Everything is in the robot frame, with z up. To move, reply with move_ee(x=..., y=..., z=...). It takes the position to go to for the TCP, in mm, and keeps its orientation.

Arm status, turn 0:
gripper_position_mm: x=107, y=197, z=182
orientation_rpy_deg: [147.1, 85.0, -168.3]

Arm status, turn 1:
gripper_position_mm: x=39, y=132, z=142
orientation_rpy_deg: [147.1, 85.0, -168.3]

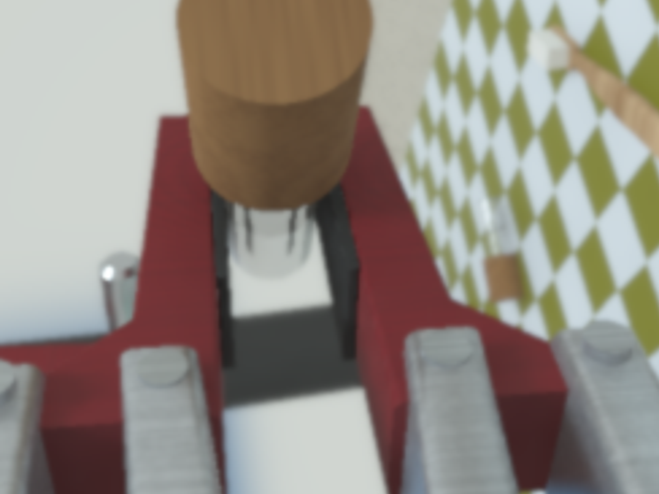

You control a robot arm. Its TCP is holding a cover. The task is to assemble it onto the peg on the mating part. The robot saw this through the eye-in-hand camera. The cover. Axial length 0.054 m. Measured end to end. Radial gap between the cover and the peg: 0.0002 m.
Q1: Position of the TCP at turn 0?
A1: x=107, y=197, z=182

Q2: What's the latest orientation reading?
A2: [147.1, 85.0, -168.3]
